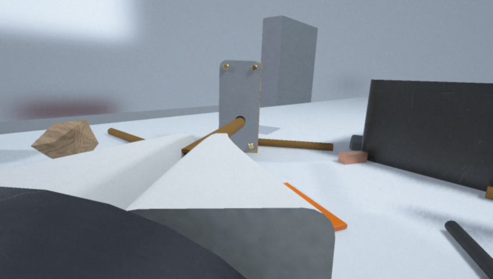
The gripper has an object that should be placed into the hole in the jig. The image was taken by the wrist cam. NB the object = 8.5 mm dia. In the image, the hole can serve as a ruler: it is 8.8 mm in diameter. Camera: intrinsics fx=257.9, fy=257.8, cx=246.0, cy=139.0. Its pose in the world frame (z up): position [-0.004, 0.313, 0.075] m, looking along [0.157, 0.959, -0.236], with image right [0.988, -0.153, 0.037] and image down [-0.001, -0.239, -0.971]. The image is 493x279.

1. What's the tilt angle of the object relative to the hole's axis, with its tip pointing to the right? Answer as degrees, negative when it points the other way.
7

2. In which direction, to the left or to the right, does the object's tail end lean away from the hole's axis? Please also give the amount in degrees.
Left, 7 degrees

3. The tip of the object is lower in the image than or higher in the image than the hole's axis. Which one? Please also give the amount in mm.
0.0 mm

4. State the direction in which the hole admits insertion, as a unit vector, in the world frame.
[0.21, 0.98, 0.00]

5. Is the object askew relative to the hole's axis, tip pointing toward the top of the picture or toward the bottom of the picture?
Down

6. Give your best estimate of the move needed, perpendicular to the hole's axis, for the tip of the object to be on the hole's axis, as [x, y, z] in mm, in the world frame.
[-0.6, 0.1, 0.0]

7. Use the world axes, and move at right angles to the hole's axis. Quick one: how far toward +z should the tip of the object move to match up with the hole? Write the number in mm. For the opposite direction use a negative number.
0.0

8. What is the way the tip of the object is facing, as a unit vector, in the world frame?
[0.32, 0.95, -0.03]

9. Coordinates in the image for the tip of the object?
(240, 122)

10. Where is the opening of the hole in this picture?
(240, 120)

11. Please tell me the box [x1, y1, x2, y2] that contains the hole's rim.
[235, 115, 245, 125]

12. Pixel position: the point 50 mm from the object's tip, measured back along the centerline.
(224, 132)

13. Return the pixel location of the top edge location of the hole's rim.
(240, 115)

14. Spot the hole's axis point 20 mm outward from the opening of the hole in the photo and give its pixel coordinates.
(238, 125)

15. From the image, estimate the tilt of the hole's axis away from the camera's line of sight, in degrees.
11 degrees

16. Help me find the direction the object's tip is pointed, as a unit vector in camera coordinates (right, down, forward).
[0.17, -0.19, 0.97]

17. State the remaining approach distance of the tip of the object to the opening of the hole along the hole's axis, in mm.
Unclear from nearly end-on: roughly 0 to 20 mm. A side view would settle it.

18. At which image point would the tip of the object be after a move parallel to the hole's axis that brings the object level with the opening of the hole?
(240, 120)
